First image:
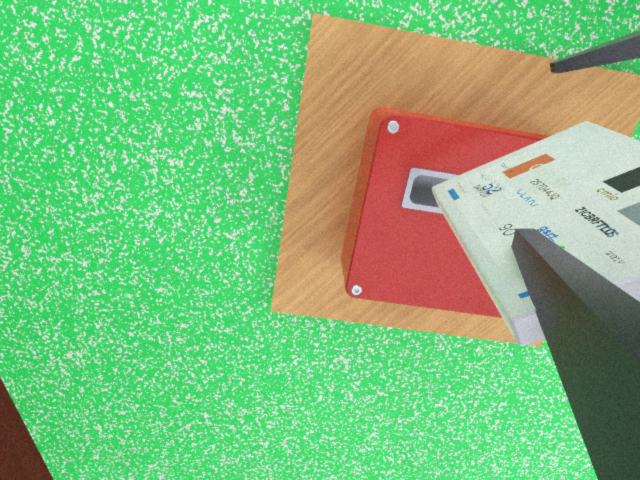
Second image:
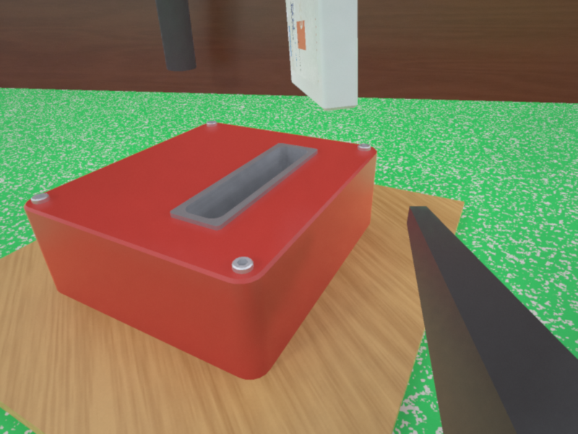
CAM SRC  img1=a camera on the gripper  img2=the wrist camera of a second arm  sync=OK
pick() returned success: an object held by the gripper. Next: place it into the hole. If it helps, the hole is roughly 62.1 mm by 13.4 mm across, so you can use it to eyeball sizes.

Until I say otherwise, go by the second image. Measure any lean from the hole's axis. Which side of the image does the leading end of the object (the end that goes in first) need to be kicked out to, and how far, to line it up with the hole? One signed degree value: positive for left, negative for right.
3.5°

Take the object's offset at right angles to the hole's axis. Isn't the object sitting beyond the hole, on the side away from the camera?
No

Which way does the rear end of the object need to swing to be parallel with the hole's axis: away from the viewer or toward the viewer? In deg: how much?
4.5 degrees toward

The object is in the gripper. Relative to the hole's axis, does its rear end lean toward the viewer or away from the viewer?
away

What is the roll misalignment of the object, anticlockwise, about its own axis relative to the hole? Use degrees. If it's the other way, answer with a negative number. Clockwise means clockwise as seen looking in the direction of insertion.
35.7

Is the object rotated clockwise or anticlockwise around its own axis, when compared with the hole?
anticlockwise

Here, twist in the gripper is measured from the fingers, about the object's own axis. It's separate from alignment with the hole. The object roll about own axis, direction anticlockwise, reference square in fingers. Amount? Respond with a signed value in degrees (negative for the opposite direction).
26.2
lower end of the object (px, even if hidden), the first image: x=508, y=165
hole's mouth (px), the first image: x=478, y=199
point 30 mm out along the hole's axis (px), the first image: x=506, y=221
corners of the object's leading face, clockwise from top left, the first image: x=432, y=187, x=585, y=122, x=589, y=140, x=439, y=203
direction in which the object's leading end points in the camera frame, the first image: [0.03, -0.45, 0.89]
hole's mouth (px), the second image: x=255, y=175
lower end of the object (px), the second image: x=318, y=93
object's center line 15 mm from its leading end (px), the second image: x=315, y=38
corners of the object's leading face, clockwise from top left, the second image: x=293, y=83, x=313, y=81, x=355, y=107, x=325, y=110
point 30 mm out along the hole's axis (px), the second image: x=249, y=87
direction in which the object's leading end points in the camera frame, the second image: [0.08, 0.90, 0.43]
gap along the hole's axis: 29.0 mm
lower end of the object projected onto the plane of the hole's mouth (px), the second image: x=316, y=180
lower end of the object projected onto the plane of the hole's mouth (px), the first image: x=479, y=150
